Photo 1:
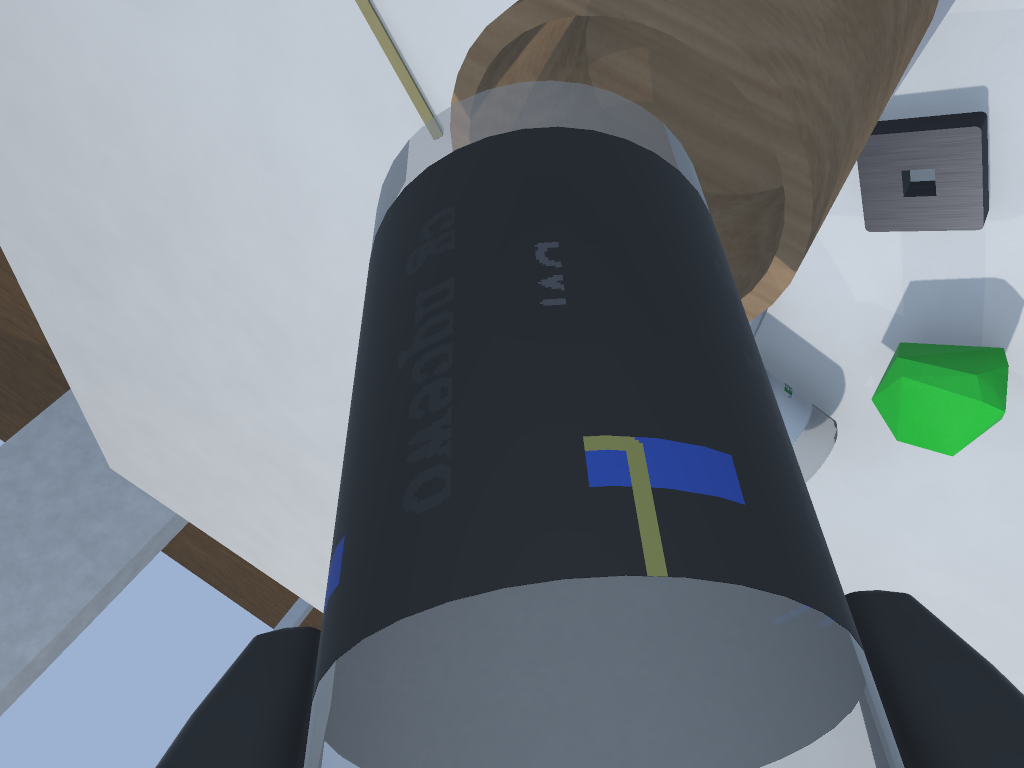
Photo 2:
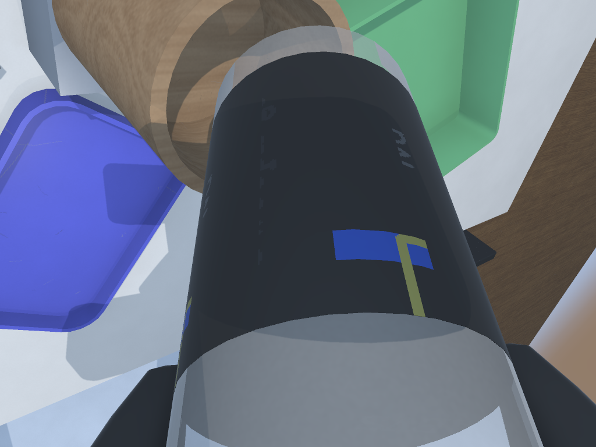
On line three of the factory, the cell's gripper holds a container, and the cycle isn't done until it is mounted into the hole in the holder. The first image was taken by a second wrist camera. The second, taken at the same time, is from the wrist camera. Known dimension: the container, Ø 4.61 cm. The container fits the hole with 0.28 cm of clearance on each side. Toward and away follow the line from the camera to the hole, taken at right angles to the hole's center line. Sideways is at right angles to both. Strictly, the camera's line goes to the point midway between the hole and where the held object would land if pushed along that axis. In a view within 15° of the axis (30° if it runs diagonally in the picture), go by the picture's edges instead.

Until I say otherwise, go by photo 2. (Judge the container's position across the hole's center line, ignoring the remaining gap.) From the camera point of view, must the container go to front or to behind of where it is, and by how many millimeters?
To front, 3.8 mm
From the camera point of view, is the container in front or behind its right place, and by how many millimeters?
Behind, 3.8 mm
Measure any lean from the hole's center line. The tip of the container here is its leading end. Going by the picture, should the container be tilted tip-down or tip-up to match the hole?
tip-down
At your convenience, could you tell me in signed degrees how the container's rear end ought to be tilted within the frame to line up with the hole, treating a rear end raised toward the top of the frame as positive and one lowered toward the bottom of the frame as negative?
+25°
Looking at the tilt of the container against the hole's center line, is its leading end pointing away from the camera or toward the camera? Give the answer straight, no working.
Away
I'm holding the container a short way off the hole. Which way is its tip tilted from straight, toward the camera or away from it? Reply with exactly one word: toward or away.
away
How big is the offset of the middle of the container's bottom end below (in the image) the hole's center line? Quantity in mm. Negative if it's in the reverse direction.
-3.8
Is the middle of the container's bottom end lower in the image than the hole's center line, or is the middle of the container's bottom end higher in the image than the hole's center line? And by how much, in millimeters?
Higher, 3.8 mm
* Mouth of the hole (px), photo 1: [613, 189]
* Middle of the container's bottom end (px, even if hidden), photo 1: [538, 226]
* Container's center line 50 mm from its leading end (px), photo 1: [567, 516]
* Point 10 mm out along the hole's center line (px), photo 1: [583, 225]
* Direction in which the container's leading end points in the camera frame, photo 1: [-0.04, -0.72, 0.69]
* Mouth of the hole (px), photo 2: [263, 99]
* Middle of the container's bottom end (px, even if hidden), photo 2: [312, 116]
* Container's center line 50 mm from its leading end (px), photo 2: [330, 285]
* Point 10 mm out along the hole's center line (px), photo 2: [285, 116]
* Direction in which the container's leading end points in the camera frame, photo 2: [-0.04, -0.72, 0.69]
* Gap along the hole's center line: 13.7 mm
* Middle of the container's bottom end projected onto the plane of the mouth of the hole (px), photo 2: [281, 93]
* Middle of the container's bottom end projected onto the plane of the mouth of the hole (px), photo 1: [582, 177]
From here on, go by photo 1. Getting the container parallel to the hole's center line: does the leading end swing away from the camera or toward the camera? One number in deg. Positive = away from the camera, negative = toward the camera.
-20
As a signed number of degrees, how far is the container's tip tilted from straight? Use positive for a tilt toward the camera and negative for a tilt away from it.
-20°
